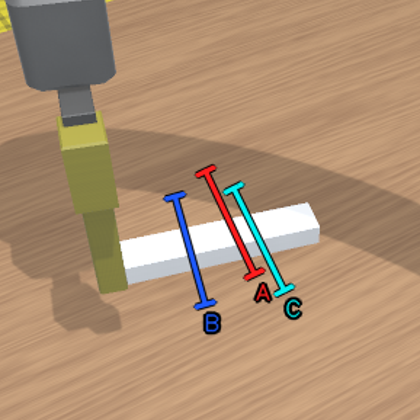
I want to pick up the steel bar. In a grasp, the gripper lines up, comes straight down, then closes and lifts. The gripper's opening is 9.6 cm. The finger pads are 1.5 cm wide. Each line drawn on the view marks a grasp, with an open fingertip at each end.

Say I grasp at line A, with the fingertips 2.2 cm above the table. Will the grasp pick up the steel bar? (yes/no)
no
